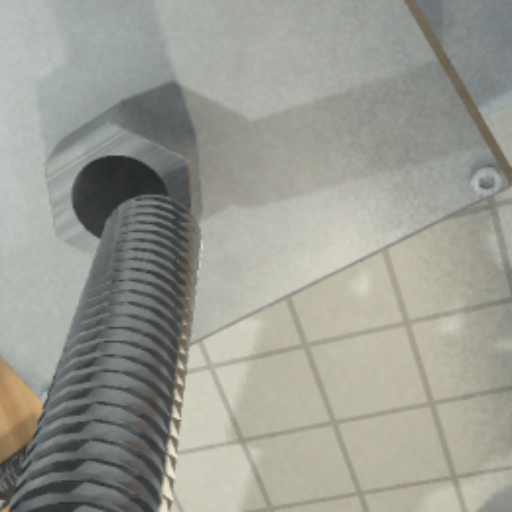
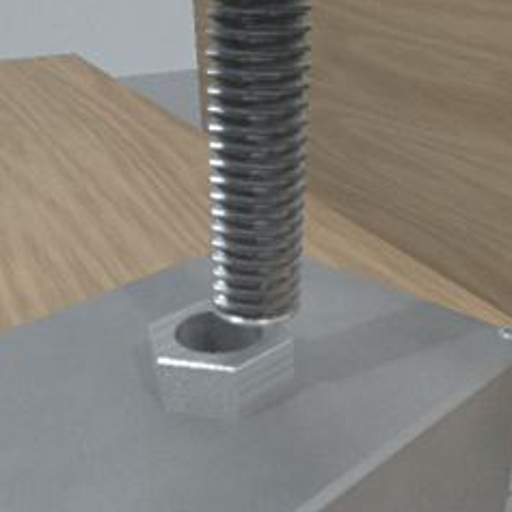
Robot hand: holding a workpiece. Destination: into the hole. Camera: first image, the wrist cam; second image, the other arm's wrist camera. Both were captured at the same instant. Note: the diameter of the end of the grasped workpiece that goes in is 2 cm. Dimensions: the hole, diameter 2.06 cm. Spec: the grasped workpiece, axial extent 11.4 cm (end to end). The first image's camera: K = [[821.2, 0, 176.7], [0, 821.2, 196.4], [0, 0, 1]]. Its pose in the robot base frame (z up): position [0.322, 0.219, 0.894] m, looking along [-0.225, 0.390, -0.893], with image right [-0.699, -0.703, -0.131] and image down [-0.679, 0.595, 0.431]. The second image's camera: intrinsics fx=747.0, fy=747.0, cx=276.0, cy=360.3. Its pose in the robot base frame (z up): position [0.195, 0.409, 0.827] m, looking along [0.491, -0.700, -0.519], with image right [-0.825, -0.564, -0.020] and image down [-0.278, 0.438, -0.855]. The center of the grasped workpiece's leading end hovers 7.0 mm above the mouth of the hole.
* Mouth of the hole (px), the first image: (120, 201)
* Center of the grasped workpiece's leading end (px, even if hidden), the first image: (153, 236)
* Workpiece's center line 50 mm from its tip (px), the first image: (115, 402)
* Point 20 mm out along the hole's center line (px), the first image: (99, 248)
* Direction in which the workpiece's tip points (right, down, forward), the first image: [0.08, -0.44, 0.89]
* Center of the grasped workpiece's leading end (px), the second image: (255, 307)
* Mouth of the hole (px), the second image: (218, 330)
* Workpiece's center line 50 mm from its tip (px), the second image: (258, 67)
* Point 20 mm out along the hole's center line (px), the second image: (213, 249)
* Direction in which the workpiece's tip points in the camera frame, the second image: [-0.03, 0.86, 0.52]
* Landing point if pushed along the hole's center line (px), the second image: (256, 335)
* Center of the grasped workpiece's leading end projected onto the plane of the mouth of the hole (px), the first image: (158, 220)
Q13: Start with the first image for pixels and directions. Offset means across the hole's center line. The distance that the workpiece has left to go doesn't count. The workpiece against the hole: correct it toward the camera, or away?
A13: toward the camera
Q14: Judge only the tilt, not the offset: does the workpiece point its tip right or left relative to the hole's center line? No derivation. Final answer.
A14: Left
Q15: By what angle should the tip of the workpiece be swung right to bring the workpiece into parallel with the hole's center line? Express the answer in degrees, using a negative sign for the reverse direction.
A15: 3
